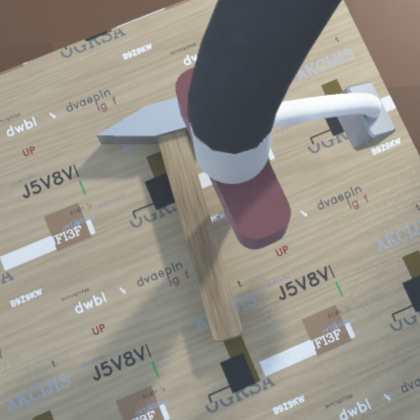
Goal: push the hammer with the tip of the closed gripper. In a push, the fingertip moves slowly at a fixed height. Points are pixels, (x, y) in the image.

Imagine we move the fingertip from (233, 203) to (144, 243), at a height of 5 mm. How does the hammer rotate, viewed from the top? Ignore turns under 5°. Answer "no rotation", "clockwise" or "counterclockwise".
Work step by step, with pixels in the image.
In the image, it goes mostly left.
The center of mass is at (174, 131).
The push's line passes below the center of mass.
Pushing left, below the center of mass, turns it clockwise.
Answer: clockwise
